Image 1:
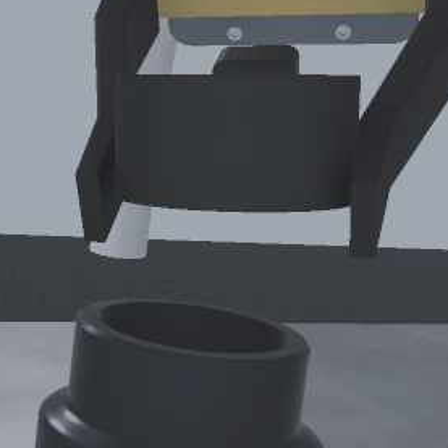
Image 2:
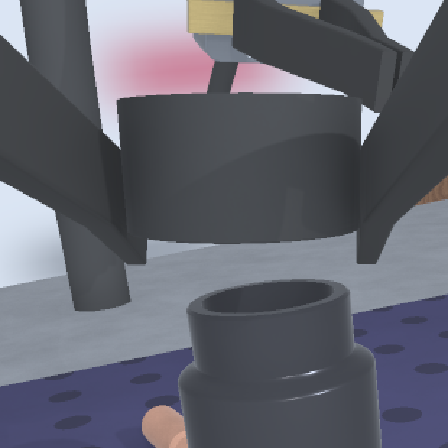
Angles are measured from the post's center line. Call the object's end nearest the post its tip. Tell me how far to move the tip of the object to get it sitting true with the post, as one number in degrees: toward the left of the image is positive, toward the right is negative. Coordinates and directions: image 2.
-5°

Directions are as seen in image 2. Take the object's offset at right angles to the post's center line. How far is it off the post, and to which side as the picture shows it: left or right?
3.9 mm to the left

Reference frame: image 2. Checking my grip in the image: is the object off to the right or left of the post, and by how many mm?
Left, 3.9 mm

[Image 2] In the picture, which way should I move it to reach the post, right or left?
right

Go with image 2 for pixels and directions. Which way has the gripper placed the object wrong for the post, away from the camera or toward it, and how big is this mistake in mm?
Toward the camera, 32.4 mm.

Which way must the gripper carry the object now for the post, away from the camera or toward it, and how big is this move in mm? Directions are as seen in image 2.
Away from the camera, 32.4 mm.
